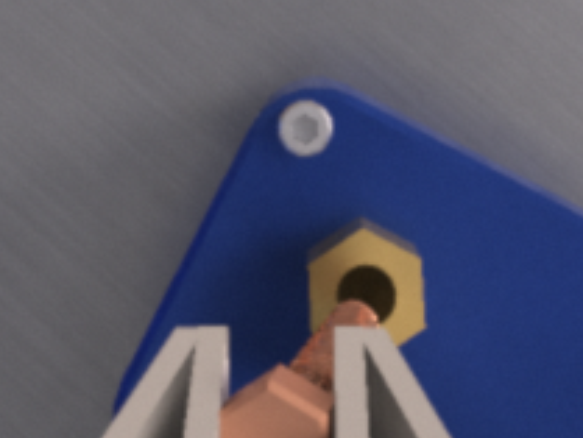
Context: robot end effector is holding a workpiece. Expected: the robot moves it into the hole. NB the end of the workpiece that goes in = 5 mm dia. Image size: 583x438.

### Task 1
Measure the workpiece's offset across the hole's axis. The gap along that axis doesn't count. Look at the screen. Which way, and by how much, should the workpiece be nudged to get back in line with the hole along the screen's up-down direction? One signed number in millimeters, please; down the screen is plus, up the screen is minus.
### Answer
-1.0 mm
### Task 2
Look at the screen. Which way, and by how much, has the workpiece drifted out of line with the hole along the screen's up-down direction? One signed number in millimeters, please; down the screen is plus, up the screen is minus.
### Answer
+1.0 mm
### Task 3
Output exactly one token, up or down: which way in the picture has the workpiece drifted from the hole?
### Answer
down
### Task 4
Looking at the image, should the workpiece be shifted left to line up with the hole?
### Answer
No
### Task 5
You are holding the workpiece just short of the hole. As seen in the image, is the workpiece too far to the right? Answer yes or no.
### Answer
No
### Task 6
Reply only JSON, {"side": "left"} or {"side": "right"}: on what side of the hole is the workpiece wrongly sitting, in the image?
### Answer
{"side": "left"}
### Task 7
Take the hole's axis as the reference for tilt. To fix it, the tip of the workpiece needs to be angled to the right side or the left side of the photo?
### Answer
It needs to be angled to the left side.
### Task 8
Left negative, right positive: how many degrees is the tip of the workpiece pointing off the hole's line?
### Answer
11°
